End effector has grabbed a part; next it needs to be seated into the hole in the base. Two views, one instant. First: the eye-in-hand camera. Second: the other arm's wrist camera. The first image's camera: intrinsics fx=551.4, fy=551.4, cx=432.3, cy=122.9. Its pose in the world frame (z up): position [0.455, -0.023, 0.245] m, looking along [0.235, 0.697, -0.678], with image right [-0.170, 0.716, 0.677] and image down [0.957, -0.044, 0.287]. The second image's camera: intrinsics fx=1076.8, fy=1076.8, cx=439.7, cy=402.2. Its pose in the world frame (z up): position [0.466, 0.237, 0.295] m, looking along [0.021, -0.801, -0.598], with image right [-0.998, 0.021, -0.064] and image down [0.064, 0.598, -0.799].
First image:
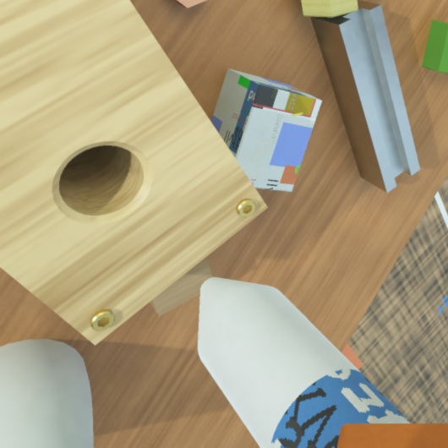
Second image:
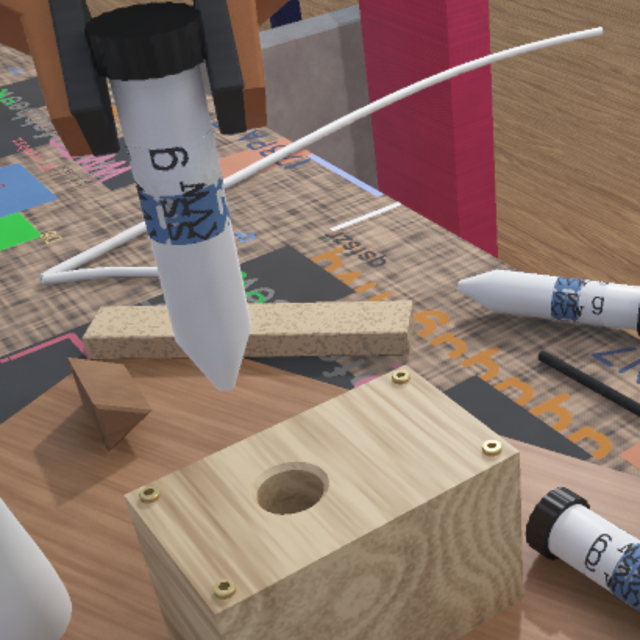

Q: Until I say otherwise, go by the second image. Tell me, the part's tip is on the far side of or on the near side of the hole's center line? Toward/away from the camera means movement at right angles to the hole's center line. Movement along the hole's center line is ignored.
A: near side
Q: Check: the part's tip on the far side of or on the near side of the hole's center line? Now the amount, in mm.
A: near side, 8 mm
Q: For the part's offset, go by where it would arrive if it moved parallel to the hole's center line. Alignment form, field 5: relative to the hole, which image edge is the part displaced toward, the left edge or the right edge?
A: Left edge
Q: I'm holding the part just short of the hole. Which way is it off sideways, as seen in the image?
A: Left.
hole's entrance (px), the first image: (105, 183)
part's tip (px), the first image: (211, 287)
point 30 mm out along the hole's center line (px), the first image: (144, 234)
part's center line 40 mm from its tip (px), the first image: (311, 407)
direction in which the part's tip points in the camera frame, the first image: [-0.68, -0.29, 0.68]
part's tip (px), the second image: (225, 385)
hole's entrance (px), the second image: (289, 487)
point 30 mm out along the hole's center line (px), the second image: (272, 399)
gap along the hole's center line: 42 mm
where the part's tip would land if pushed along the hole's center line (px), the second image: (254, 513)
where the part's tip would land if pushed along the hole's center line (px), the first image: (146, 208)
